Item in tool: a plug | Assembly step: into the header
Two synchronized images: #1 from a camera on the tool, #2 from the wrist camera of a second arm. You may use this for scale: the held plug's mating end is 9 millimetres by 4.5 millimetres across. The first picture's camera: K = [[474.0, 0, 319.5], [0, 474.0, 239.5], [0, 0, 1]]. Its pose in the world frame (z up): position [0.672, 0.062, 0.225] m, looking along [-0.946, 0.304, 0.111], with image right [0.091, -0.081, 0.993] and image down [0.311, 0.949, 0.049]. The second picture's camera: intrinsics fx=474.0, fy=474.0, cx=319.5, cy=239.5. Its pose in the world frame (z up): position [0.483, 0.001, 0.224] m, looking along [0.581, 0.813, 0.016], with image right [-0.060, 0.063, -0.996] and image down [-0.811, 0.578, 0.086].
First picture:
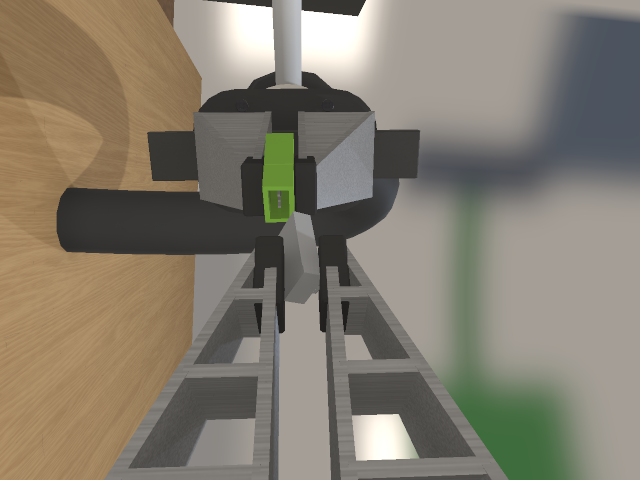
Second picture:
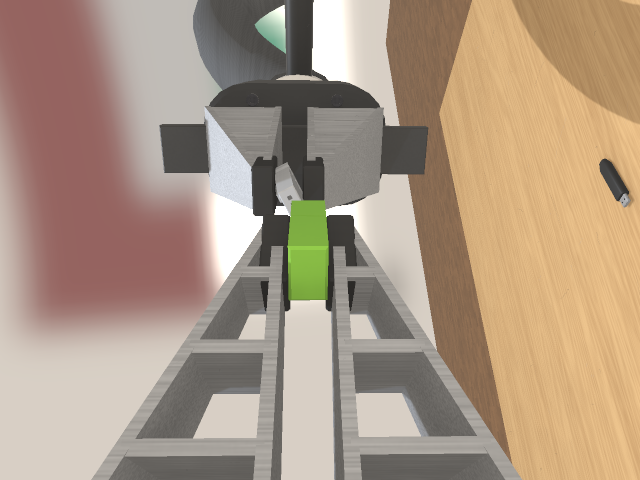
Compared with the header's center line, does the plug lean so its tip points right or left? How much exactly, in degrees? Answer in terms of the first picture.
Left, 7°
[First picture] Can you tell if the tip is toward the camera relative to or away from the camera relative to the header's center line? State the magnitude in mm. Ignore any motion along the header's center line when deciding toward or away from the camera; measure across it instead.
Toward, 2 mm
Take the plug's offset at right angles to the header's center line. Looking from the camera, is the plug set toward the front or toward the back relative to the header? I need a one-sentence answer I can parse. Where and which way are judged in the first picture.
It is set toward the front.
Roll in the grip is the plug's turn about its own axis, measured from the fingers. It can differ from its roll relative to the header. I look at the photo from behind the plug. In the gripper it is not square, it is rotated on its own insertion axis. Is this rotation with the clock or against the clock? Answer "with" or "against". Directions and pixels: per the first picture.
with
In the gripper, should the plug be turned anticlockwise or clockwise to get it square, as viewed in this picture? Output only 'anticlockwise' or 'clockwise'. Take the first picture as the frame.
anticlockwise
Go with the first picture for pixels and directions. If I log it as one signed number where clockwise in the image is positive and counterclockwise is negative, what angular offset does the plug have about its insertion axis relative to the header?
26°
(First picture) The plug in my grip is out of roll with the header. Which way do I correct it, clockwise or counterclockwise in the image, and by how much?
Counterclockwise, by 26°.
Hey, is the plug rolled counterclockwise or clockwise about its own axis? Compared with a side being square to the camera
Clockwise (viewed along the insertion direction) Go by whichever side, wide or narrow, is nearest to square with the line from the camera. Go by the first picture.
Clockwise
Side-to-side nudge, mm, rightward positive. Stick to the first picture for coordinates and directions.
-4 mm
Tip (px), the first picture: [293, 224]
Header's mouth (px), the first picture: [279, 205]
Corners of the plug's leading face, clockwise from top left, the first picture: [293, 210], [310, 214], [294, 238], [277, 235]
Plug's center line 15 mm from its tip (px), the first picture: [301, 273]
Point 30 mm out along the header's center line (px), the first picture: [276, 299]
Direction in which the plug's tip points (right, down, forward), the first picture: [-0.15, -0.74, 0.66]
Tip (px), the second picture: [293, 204]
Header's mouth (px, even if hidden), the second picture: [308, 224]
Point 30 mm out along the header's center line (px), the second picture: [308, 182]
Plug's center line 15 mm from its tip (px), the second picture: [288, 186]
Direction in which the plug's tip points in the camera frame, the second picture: [0.14, 0.41, -0.90]
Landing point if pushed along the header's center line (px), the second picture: [292, 218]
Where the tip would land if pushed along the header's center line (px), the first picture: [293, 200]
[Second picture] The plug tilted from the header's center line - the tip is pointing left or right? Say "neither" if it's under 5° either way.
Right
